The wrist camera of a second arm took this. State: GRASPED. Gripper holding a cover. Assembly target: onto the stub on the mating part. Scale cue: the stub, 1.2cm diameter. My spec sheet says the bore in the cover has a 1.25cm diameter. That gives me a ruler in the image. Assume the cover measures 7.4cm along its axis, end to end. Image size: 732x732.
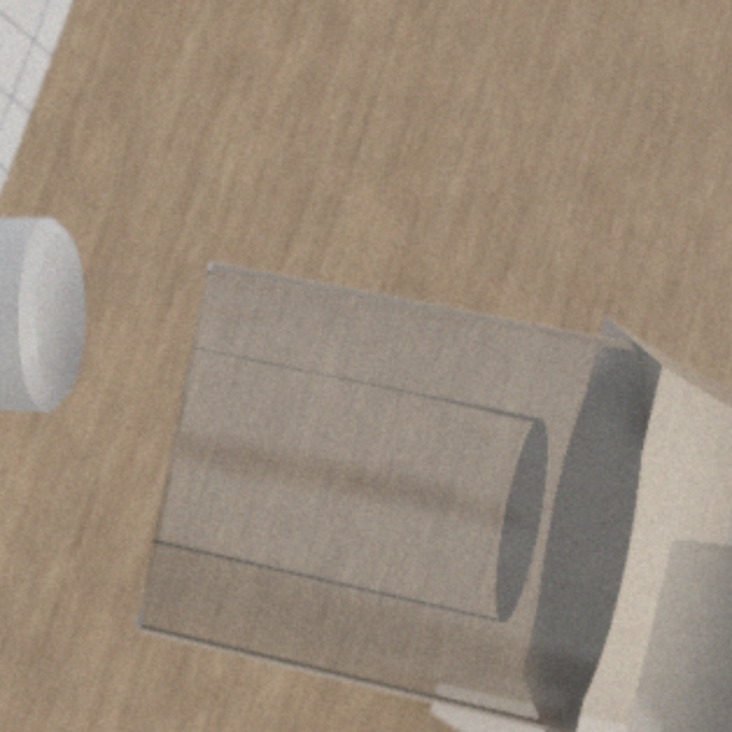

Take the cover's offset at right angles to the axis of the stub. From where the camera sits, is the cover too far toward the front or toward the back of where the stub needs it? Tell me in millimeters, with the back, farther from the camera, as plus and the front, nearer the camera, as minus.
+6.4 mm
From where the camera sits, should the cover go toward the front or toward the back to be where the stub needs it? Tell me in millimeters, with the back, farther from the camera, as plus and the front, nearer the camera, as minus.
-6.4 mm
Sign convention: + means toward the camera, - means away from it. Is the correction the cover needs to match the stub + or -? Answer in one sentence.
The correction is +.
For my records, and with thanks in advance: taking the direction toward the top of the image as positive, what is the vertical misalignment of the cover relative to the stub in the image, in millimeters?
-7.7 mm
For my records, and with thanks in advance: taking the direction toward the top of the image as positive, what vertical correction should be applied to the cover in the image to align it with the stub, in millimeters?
+7.7 mm
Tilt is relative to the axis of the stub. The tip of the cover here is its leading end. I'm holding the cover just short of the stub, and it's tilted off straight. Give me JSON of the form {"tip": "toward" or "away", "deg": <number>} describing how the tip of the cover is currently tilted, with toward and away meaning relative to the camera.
{"tip": "toward", "deg": 13}
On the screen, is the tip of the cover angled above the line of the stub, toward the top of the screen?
Yes
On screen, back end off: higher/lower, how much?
Lower, 10°
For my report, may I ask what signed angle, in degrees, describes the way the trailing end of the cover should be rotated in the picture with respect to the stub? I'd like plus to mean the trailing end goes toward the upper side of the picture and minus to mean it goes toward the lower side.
+10°
